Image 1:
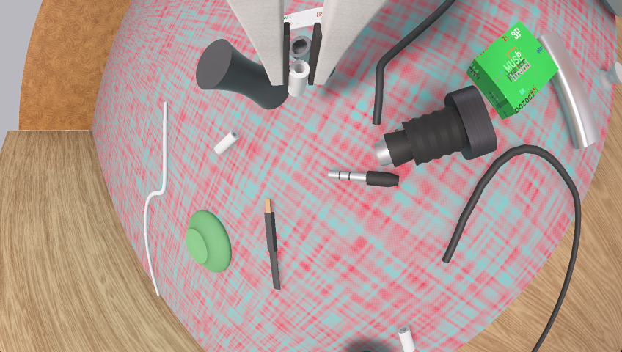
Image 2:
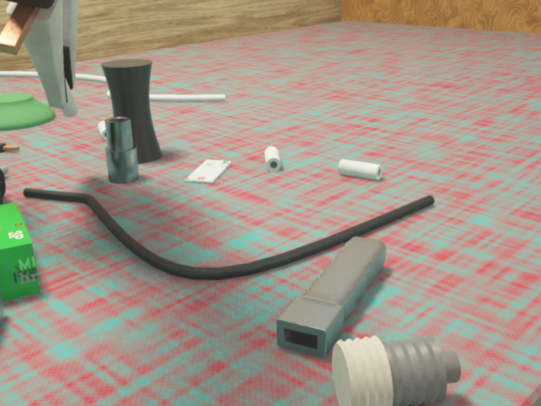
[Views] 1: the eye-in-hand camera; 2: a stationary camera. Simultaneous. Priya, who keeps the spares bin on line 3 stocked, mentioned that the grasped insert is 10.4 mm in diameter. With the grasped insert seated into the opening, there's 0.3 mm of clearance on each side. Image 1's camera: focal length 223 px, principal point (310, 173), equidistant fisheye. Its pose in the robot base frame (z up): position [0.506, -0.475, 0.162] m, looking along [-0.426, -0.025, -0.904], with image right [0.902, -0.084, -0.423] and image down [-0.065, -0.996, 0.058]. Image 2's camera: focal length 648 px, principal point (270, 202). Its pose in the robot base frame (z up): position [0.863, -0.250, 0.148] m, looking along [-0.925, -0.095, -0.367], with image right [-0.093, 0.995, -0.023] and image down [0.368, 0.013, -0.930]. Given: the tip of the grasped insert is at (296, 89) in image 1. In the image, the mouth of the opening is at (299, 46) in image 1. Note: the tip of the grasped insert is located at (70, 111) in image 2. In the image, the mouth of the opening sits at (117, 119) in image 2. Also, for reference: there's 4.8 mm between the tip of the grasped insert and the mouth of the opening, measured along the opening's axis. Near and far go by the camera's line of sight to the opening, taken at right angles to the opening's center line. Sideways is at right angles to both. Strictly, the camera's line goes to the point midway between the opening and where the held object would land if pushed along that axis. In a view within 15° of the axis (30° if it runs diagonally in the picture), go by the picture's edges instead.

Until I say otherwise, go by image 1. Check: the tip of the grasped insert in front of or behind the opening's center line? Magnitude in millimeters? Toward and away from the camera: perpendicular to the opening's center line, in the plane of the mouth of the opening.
In front, 23.0 mm
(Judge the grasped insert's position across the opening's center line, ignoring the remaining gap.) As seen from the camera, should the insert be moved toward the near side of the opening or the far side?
far
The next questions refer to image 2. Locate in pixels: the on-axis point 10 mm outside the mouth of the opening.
(115, 104)
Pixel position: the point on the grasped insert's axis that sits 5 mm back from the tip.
(68, 106)
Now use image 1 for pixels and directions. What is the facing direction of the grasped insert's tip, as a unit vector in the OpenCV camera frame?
[-0.11, 0.00, 0.99]
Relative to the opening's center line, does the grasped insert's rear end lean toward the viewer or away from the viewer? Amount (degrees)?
Toward, 21.7°
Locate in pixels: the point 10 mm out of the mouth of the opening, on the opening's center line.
(291, 39)
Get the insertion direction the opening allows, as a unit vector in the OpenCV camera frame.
[0.42, -0.06, 0.90]
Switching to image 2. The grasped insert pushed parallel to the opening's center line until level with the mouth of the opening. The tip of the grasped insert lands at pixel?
(71, 118)
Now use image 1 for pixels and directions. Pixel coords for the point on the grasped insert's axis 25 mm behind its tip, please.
(299, 71)
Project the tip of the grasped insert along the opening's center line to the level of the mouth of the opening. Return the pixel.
(300, 91)
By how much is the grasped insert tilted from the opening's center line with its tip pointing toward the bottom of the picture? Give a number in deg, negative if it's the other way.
23.6
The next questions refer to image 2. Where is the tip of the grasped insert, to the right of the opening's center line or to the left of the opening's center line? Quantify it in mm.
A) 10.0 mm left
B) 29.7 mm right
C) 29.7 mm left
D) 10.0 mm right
C
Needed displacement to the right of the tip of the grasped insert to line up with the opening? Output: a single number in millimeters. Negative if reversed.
29.7
